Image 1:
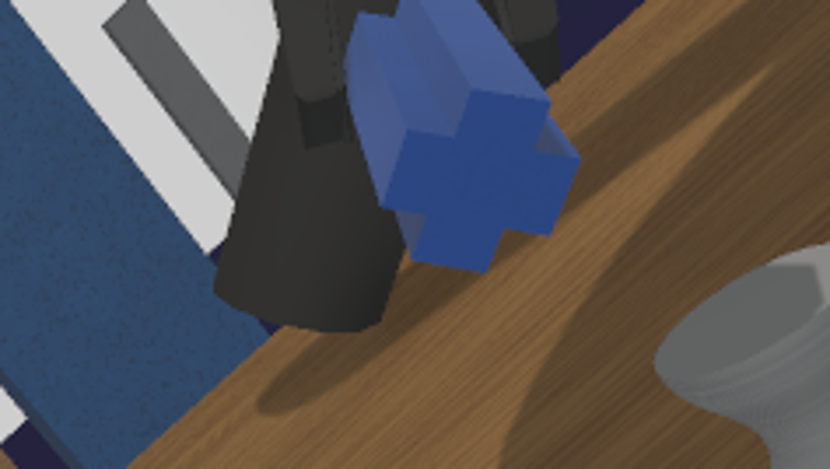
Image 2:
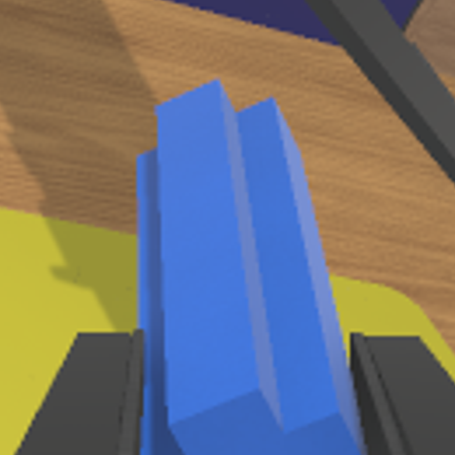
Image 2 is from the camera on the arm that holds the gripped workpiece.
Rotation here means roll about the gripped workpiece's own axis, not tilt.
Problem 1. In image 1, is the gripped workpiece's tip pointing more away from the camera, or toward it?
Toward
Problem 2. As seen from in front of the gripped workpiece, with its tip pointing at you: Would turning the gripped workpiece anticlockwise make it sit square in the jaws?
Yes
